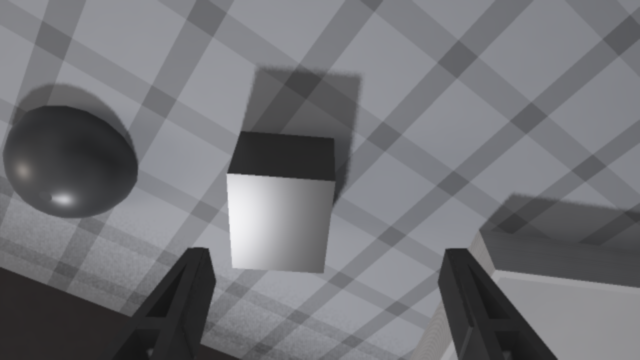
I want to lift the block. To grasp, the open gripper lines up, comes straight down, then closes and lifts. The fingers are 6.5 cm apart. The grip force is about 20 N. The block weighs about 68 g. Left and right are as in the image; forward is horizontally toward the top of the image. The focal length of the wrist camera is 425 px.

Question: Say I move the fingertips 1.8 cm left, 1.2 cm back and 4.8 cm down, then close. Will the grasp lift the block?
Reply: No.
